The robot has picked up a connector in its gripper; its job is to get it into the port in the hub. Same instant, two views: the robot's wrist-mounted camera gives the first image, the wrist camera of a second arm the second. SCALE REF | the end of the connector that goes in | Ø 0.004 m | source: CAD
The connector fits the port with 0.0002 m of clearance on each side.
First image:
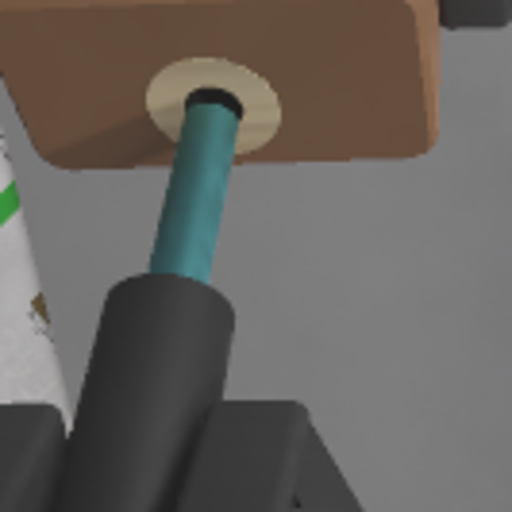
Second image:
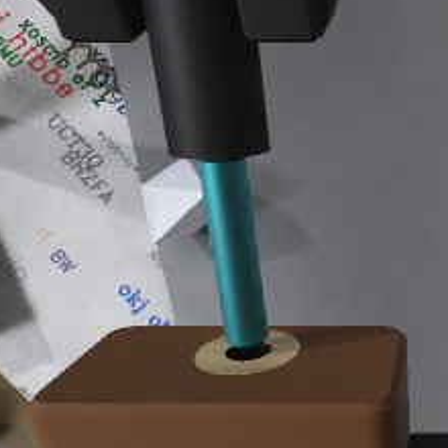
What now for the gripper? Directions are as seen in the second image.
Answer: It's lined up and straight, so push it straight in.
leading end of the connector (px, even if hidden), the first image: [212, 117]
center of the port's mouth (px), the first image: [214, 108]
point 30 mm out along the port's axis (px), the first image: [137, 468]
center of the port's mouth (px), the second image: [248, 351]
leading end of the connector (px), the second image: [248, 342]
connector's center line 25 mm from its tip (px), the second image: [208, 62]
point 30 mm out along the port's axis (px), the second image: [198, 4]
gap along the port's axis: 0.8 mm
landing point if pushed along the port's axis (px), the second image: [249, 350]
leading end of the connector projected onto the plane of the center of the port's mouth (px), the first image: [214, 109]
